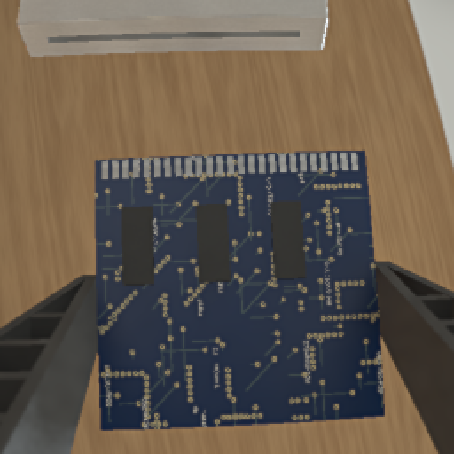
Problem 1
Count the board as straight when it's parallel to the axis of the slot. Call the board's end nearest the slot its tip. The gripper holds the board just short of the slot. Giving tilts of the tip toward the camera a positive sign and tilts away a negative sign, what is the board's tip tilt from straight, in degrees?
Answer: +8°
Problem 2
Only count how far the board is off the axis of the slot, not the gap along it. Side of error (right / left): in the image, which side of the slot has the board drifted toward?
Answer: Right
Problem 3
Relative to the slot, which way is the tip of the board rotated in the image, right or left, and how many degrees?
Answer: Left, 2 degrees
